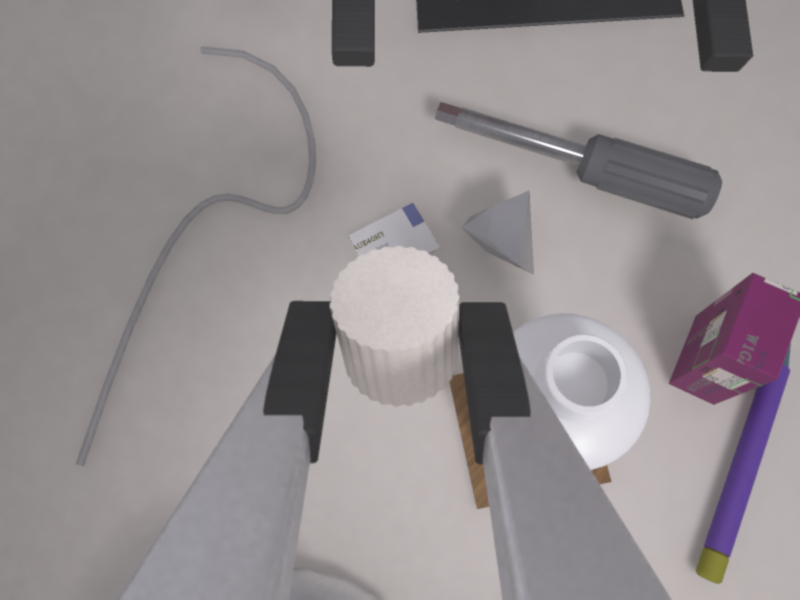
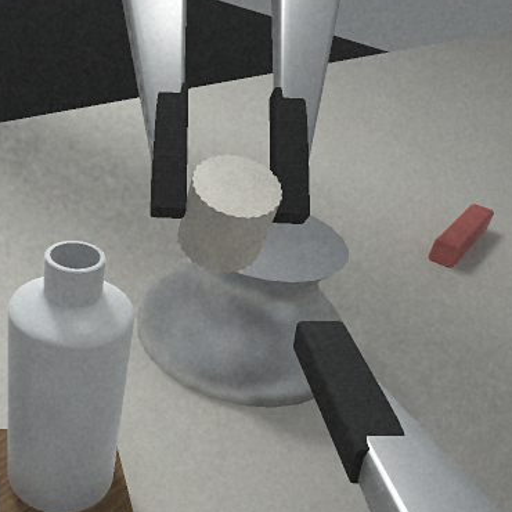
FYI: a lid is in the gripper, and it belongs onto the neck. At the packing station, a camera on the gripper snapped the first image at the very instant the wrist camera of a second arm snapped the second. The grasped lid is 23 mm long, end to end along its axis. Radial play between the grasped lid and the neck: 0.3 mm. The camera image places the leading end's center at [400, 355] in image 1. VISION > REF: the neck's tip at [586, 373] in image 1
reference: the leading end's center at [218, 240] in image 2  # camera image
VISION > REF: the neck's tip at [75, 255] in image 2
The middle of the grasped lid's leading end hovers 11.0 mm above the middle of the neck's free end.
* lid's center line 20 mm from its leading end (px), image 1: [395, 305]
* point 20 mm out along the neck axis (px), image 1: [607, 354]
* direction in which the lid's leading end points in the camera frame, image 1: [0.06, 0.58, 0.81]
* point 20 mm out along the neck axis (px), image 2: [79, 199]
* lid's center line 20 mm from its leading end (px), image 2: [234, 194]
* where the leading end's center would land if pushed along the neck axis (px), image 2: [212, 270]
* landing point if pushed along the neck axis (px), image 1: [402, 365]

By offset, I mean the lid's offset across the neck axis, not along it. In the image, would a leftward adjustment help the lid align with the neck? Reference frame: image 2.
Yes

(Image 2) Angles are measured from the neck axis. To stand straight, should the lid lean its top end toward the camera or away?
away
